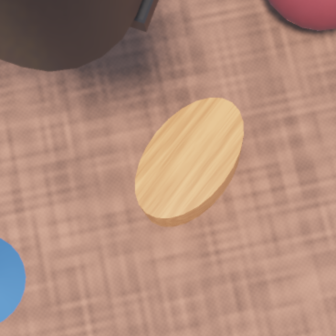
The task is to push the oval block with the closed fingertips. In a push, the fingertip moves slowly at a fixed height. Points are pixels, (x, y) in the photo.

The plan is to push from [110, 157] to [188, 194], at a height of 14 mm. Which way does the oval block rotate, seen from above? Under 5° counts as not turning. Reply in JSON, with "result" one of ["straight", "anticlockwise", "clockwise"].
{"result": "anticlockwise"}
